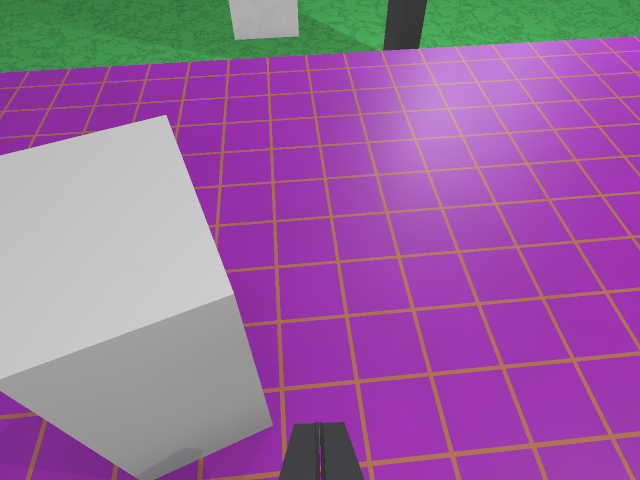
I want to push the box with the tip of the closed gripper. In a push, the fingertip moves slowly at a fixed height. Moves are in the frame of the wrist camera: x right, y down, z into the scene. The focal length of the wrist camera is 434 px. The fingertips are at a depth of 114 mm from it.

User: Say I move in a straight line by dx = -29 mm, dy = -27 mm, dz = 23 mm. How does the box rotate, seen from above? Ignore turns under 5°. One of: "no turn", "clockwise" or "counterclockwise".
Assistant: counterclockwise

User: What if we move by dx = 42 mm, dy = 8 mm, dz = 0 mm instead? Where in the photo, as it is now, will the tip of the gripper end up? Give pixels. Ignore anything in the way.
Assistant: (478, 468)
